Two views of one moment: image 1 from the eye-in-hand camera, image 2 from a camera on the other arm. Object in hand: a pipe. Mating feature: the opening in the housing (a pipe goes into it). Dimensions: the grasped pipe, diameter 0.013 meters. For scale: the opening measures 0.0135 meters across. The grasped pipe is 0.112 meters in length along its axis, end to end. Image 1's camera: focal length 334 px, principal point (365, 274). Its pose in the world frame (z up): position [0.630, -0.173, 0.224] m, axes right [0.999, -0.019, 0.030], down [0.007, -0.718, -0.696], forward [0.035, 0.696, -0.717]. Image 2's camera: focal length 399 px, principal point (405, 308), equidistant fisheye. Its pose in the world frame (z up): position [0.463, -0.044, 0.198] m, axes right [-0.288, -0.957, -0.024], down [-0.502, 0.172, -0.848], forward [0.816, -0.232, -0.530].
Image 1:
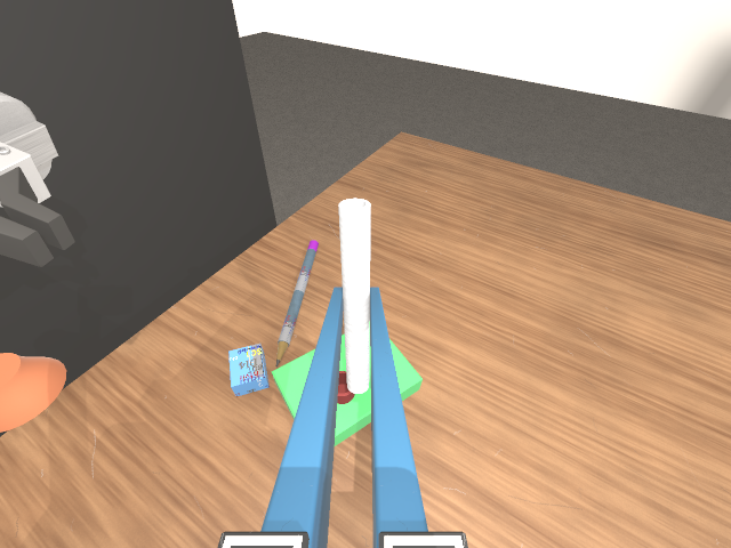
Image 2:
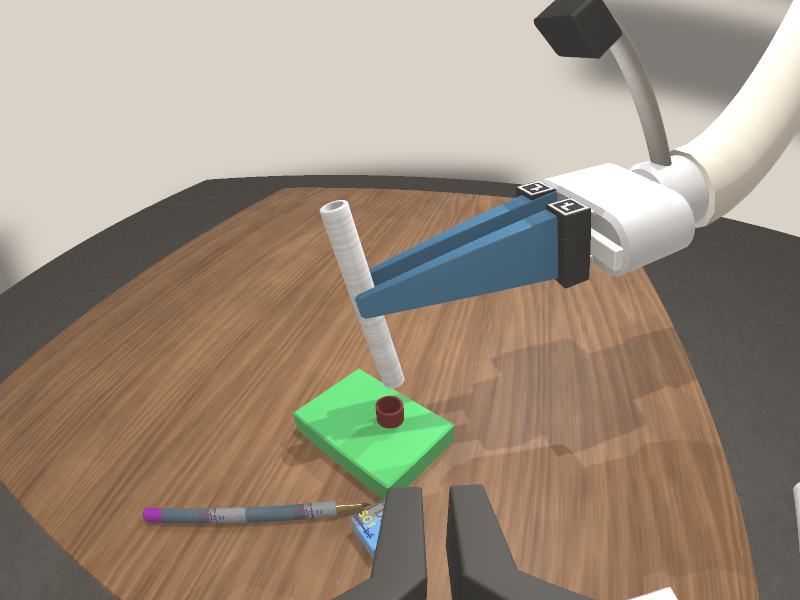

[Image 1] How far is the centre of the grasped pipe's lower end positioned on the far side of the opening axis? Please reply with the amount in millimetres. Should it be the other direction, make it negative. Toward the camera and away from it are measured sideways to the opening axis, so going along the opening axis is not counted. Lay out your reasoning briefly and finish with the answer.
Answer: Image 1: leading end at (358, 384), opening at (341, 383)
Image 2: leading end at (393, 380), opening at (389, 405)
Let g be the gap along the axis, d the offset away from image 1's camera, and s the offset to the right in image 1
s ≈ 9.7 mm
In image 1 it looks -1.5 mm out along the axis: 0.44 g + 0.9 d - 0.05 s = -1.5
In image 2 it looks 14.5 mm out along the axis: 0.7 g - 0.16 d + 0.7 s = 14.5
Solving: g = 9.7 mm, d = -5.9 mm
=> -5.9
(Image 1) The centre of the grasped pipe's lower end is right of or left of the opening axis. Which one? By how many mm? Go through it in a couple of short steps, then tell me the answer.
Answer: Leading end at (358, 384), opening at (341, 383)
Gap along the axis ≈ 9.7 mm
Pushed straight in, it lands at (357, 391)
Its miss has a component of 15.9 px right
Scale that way ≈ 1.64 px/mm
Offset = 15.9 / 1.64 = 9.7 mm
=> Right, 9.7 mm
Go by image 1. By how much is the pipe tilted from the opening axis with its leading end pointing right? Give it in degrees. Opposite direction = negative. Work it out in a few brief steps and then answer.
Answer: Leading end at (358, 384)
50 mm back along its center line: (356, 320)
If it were straight, that would be at (359, 336)
The difference has a component of 2.2 px left
At about 2.04 px/mm, that's 2.2 / 2.04 = 1.1 mm
Its upper end leans asin(1.1 / 50) = 1° that way, so its leading end points right
=> +1
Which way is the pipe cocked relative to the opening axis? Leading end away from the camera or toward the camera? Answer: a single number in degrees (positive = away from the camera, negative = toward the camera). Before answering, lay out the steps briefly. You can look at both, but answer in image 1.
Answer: Leading end at (358, 384)
50 mm back along its center line: (356, 320)
If it were straight, that would be at (359, 336)
The difference has a component of 17.8 px away from the camera
At about 1.69 px/mm, that's 17.8 / 1.69 = 10.5 mm
Its upper end leans asin(10.5 / 50) = 12° that way, so its leading end points toward the camera
=> -12
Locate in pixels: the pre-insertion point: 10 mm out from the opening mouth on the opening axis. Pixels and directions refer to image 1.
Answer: (341, 375)
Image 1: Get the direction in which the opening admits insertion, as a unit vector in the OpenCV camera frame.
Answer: [-0.03, 0.70, 0.72]
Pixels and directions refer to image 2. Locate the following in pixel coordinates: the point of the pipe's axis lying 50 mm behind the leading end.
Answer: (370, 315)
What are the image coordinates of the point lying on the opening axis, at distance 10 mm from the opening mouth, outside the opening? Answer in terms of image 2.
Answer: (388, 392)
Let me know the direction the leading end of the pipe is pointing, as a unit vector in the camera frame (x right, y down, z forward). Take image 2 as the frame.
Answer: [0.22, 0.78, 0.59]
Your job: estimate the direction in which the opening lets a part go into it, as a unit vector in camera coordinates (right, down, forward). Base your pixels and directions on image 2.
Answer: [0.02, 0.85, 0.53]
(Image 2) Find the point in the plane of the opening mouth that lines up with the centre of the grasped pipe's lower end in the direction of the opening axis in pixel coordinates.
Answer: (394, 392)
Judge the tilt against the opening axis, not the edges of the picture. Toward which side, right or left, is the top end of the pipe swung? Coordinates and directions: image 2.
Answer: left
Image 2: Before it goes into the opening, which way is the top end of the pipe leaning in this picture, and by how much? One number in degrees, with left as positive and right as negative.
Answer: 12°
